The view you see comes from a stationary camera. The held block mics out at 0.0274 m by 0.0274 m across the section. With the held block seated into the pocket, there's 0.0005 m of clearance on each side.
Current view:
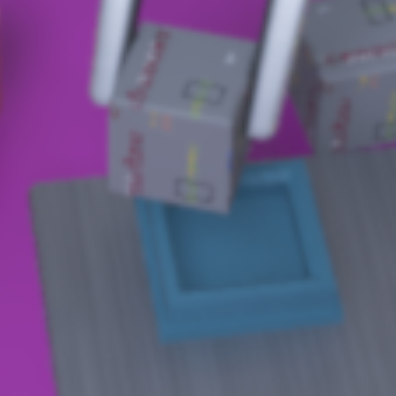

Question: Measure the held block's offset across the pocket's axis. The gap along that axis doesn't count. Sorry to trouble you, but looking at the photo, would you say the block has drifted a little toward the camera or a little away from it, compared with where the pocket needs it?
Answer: away

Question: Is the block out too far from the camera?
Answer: Yes

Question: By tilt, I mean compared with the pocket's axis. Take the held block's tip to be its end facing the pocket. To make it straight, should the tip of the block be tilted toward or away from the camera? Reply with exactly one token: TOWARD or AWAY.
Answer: AWAY

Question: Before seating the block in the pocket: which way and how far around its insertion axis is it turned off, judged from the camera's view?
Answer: clockwise 23°

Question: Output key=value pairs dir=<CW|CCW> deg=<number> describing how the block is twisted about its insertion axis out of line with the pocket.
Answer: dir=CW deg=23

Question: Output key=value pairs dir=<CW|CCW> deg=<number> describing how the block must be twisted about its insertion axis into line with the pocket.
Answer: dir=CCW deg=23

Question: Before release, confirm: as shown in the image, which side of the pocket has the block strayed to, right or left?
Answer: Left

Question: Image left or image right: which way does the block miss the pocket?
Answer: Image left
